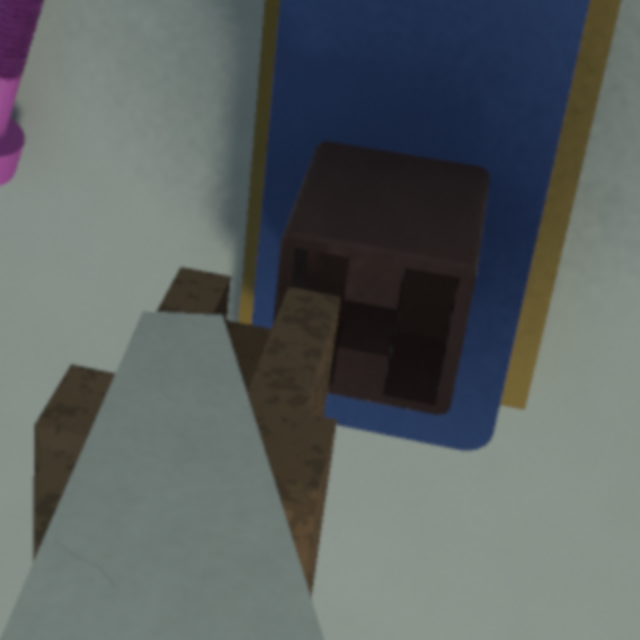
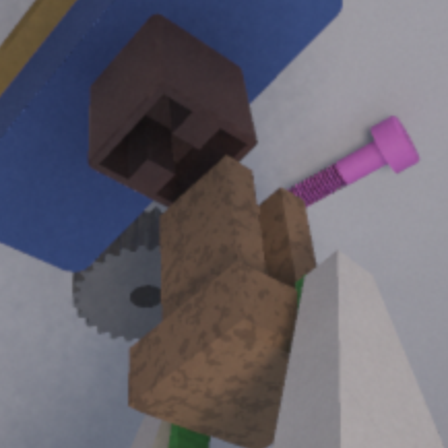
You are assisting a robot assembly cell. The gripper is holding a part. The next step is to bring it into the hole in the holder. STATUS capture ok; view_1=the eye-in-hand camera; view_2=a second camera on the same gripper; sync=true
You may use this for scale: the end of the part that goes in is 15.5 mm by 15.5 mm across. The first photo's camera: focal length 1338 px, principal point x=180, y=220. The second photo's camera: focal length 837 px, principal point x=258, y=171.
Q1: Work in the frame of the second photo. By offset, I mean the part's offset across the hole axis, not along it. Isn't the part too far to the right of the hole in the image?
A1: Yes

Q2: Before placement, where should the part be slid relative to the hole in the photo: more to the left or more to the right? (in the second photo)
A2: It should be slid more to the left.

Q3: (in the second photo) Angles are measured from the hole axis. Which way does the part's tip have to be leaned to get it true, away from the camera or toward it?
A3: Away

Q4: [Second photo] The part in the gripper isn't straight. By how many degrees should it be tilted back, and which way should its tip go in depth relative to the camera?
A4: 3°, tip away from the camera

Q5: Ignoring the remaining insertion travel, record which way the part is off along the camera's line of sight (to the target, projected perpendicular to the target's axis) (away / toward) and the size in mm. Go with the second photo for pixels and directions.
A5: Away, 6.8 mm

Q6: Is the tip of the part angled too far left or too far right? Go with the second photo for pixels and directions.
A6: Too far right
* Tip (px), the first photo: x=252, y=349
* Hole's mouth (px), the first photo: x=366, y=328
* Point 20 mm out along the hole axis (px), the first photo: x=333, y=460
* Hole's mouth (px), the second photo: x=173, y=154
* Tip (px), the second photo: x=232, y=208
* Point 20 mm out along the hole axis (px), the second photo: x=183, y=250
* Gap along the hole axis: 6.1 mm
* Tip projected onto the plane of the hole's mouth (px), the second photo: x=227, y=181
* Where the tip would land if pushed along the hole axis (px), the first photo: x=265, y=313

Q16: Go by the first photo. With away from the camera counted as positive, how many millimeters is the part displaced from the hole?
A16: 2.0 mm

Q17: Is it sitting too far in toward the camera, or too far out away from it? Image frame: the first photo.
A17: Too far out away from it
